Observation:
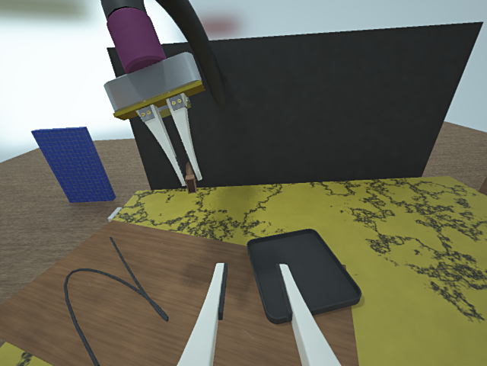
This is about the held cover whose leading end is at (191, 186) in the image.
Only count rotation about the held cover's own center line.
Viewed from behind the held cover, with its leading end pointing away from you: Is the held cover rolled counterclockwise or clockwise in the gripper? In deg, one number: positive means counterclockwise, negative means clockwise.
14.8
